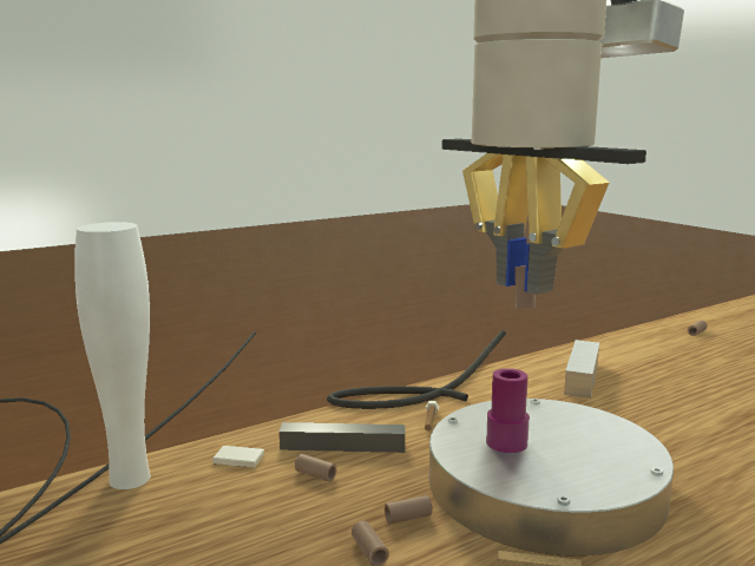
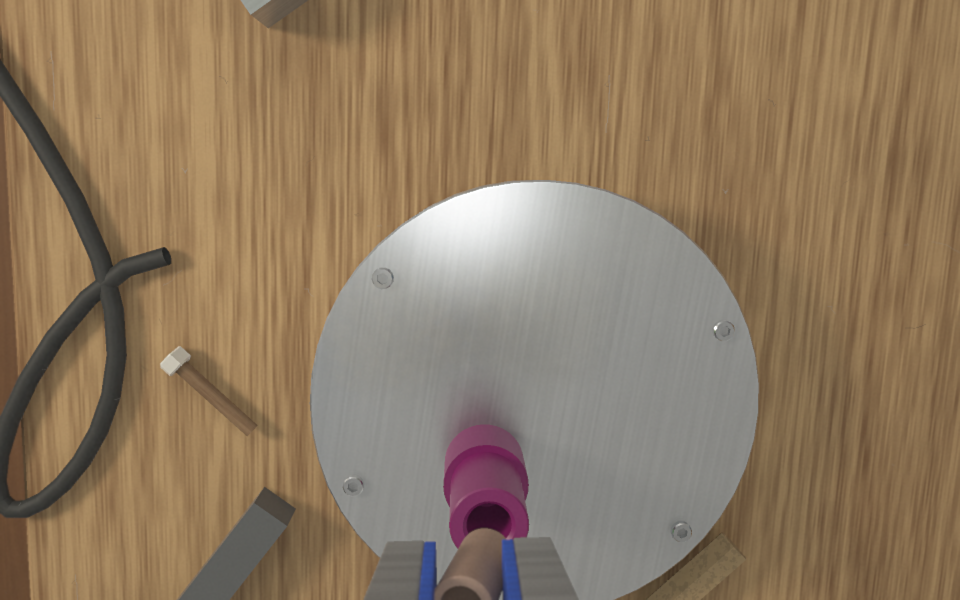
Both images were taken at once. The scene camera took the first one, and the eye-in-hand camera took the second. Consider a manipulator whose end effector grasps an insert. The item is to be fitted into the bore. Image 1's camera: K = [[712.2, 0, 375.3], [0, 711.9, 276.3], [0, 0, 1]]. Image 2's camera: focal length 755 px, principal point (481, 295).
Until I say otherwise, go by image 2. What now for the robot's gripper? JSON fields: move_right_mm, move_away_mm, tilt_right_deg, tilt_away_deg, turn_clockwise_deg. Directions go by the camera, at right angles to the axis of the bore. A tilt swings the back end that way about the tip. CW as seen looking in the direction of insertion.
{"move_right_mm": 1.1, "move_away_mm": 11.6, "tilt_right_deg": 11, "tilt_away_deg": 8, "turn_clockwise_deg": 0}
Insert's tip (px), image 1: (525, 308)
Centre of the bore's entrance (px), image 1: (510, 374)
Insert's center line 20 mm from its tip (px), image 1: (524, 271)
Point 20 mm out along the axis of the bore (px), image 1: (511, 340)
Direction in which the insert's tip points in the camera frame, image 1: [0.02, 1.00, 0.00]
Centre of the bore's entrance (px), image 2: (489, 526)
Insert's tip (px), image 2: (486, 555)
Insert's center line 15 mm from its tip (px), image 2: (471, 587)
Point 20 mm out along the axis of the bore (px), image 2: (492, 568)
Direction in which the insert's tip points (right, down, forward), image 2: [0.18, -0.03, 0.98]
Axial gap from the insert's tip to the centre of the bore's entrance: 36.0 mm
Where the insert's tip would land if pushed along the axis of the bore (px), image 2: (481, 481)
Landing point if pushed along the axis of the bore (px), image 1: (522, 368)
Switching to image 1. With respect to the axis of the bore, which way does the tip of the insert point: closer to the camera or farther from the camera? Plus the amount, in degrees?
Closer, 13 degrees
